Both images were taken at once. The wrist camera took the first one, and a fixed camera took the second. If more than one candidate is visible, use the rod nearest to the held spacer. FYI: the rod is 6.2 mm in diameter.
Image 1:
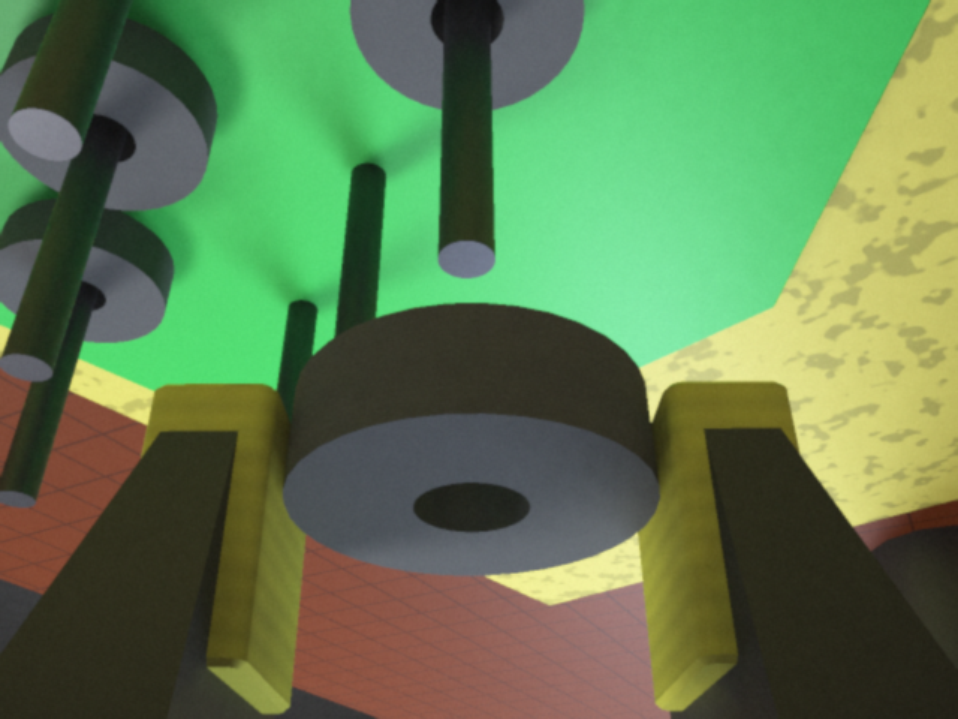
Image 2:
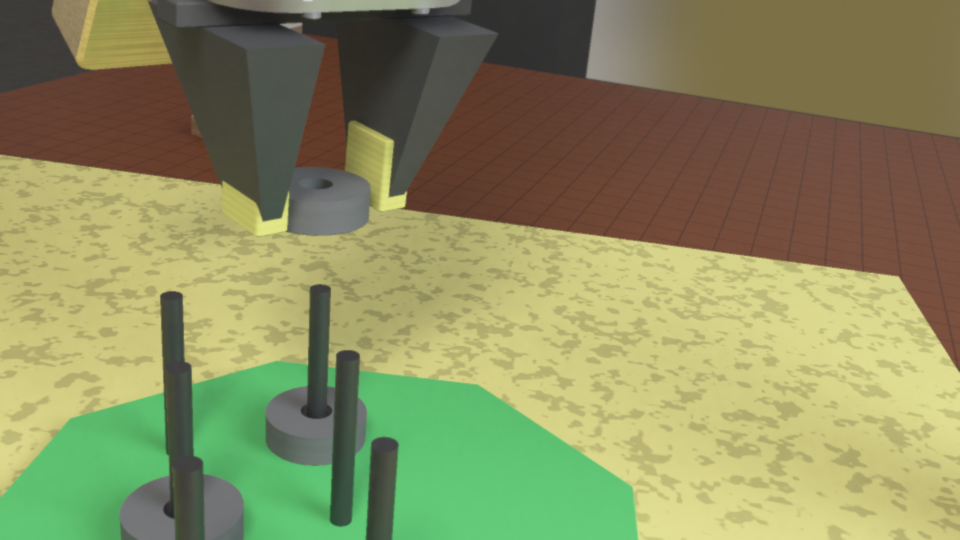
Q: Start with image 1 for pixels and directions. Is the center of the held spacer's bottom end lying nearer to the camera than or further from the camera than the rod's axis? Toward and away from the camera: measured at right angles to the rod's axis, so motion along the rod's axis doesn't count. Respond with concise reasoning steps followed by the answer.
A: Image 1: leading end at [471, 406], rod at [466, 260]
Image 2: leading end at [315, 216], rod at [320, 288]
Let g be the gap along the axis, d the offset away from image 1's camera, and s the offset to the right in image 1
s ≈ 0.5 mm
In image 1 it looks 13.0 mm out along the axis: 0.76 g + 0.65 d = 13.0
In image 2 it looks 20.7 mm out along the axis: 0.91 g - 0.34 d + 0.24 s = 20.7
Solving: g = 20.9 mm, d = -4.5 mm
Final answer: nearer
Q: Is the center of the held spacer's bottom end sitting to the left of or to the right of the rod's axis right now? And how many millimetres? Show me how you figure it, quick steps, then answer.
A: Leading end at [471, 406], rod at [466, 260]
Gap along the axis ≈ 20.9 mm
Pushed straight on, it lands at [471, 231]
Its miss has a component of 4.7 px to the right
Scale that way ≈ 9.56 px/mm
Offset = 4.7 / 9.56 = 0.5 mm
Final answer: right, 0.5 mm
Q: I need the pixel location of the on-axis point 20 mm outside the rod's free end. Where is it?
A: [466, 423]
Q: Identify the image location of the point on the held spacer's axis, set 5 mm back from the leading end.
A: [471, 456]
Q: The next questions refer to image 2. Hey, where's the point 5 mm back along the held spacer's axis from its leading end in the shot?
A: [315, 200]
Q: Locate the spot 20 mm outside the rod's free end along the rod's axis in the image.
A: [322, 224]
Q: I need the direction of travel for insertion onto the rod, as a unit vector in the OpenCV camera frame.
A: [-0.09, 0.92, 0.39]
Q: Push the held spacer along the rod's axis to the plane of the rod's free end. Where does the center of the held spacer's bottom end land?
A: [313, 282]
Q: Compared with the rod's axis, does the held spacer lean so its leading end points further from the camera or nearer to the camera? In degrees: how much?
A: 0°
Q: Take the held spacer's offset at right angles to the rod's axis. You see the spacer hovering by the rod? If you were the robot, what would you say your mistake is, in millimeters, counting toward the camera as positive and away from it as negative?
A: -4.0 mm
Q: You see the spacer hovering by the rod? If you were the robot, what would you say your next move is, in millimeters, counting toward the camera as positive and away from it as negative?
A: +4.0 mm
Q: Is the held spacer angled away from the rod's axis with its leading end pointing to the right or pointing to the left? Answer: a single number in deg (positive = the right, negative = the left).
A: 0
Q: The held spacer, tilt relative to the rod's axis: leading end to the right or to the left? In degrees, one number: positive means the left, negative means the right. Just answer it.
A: 0
